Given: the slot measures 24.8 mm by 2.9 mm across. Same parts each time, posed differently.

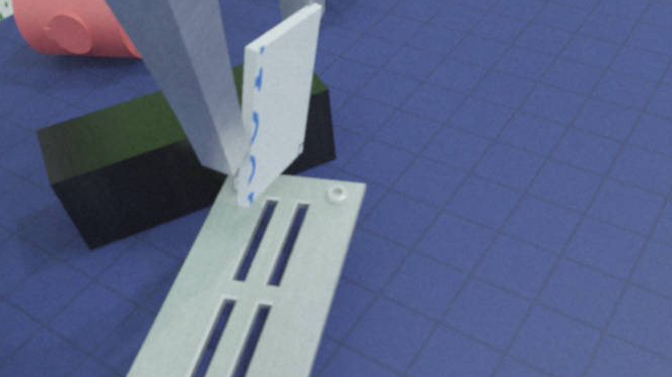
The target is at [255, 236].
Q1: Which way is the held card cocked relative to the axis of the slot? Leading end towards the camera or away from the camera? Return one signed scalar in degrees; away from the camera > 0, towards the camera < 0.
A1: -3

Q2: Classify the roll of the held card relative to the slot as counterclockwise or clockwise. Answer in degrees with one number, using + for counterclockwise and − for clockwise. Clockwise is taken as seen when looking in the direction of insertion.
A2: -11

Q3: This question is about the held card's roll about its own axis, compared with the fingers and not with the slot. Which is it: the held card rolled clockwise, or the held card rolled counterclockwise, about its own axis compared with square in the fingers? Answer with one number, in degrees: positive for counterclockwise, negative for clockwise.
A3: -3

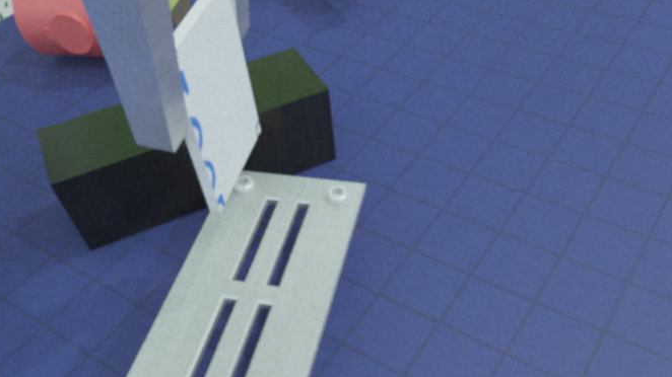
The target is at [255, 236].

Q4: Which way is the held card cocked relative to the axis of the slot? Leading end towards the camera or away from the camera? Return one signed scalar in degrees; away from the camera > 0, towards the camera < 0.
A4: 0

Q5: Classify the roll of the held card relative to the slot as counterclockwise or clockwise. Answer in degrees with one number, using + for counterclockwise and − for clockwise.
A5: 0

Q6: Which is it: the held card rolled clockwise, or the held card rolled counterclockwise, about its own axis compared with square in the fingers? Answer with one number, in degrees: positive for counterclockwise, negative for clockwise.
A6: 0

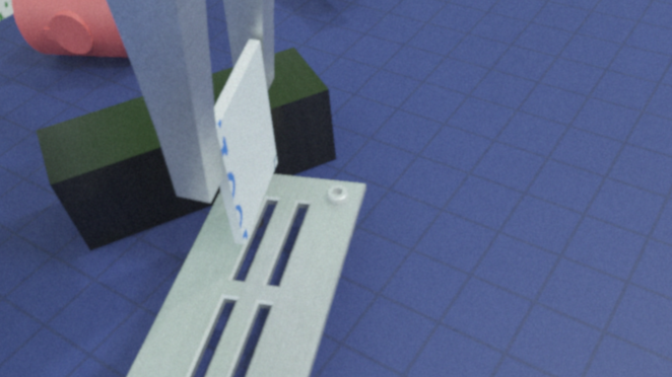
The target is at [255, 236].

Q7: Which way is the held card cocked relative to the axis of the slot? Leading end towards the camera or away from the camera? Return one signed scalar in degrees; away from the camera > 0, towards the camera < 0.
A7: 6

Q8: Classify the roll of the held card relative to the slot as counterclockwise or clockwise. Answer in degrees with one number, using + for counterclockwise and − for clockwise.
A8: 0

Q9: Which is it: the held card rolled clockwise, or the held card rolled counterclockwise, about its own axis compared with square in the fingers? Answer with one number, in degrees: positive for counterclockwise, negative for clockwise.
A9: 0

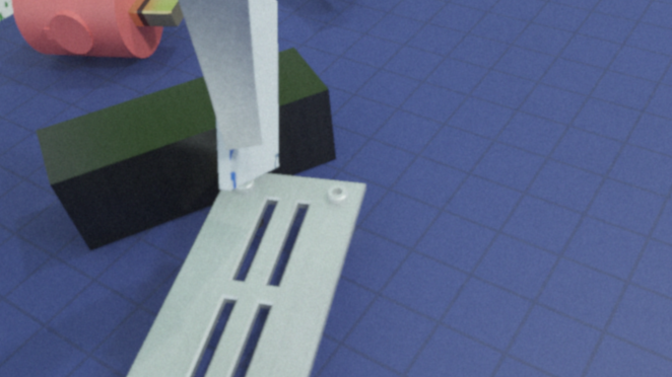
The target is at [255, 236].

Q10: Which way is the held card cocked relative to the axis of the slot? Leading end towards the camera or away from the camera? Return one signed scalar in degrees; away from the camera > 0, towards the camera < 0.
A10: -28

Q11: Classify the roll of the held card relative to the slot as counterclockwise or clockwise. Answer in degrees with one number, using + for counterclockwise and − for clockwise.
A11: -1

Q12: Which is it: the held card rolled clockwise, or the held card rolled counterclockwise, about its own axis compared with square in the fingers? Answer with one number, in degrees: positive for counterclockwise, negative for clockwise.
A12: -30

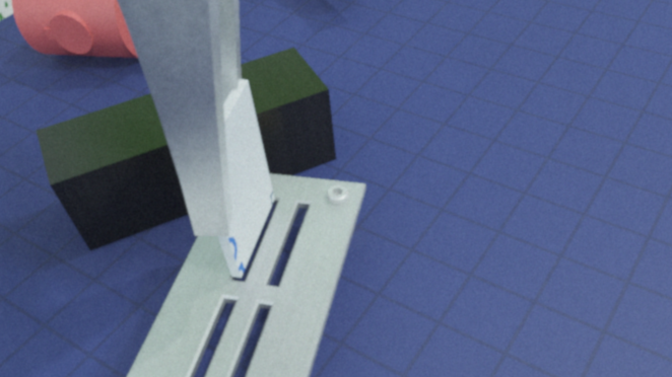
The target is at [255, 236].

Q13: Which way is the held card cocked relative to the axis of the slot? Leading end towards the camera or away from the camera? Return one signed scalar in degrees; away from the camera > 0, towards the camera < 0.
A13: 0

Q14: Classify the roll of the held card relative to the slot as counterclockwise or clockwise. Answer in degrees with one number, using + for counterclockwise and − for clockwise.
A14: 0

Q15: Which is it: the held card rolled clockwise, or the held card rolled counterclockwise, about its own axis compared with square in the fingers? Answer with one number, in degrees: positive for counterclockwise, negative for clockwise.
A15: -14

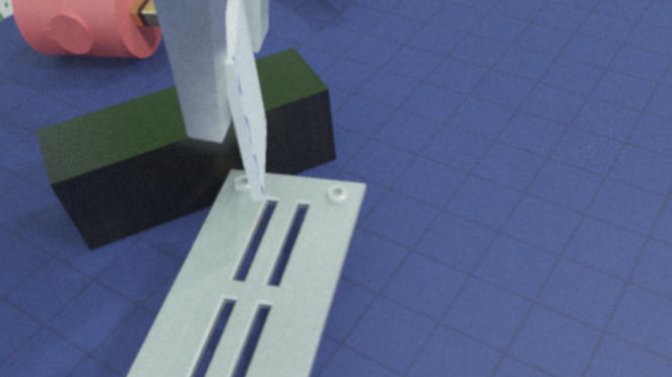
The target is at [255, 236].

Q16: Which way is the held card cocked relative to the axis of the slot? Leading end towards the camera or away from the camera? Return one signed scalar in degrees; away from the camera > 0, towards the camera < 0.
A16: 3

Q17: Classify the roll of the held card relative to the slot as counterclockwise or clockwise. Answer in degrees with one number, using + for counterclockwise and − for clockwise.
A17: 16

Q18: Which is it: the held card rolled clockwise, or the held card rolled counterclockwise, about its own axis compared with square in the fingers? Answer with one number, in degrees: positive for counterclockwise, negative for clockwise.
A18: 12

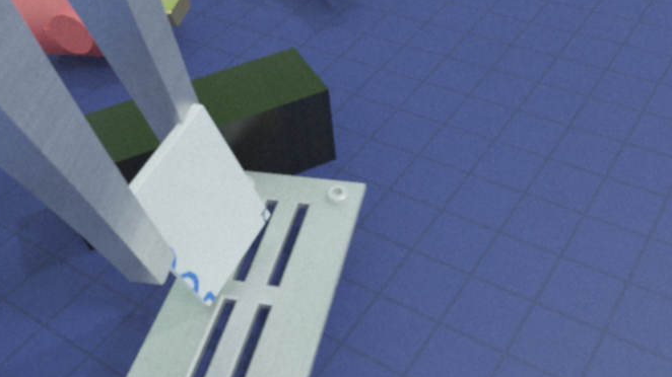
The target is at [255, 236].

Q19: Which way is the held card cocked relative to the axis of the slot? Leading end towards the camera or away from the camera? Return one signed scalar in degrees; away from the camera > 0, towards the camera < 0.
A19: 2

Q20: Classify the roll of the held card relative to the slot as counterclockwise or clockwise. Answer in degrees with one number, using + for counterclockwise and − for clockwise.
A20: -17

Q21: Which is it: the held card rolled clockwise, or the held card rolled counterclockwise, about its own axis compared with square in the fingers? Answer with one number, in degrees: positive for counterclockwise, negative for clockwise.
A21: -17

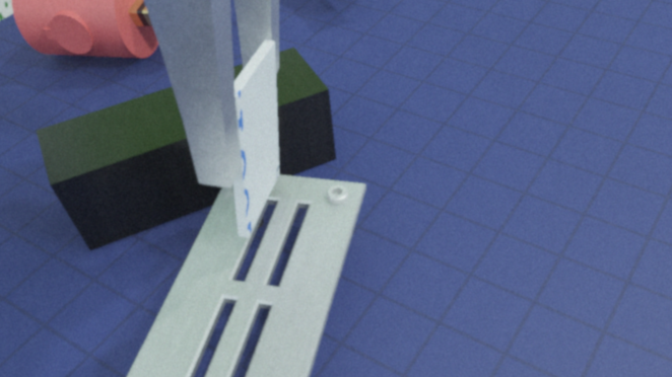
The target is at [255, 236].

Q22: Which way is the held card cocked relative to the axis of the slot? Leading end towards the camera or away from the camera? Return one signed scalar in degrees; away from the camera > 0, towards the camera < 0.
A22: -6

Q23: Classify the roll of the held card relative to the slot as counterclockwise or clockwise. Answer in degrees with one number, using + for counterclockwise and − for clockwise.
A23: 2

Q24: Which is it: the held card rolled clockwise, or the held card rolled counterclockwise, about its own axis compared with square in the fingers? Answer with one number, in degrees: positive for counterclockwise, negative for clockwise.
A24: -2
